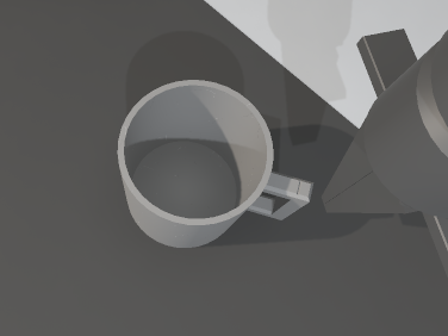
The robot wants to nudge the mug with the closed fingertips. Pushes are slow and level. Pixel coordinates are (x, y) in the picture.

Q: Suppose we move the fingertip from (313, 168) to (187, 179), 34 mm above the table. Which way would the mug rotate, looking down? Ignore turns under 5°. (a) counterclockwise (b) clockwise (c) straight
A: c

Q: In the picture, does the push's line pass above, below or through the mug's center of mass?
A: Through it

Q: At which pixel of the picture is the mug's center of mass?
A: (195, 179)

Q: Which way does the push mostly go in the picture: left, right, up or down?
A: left
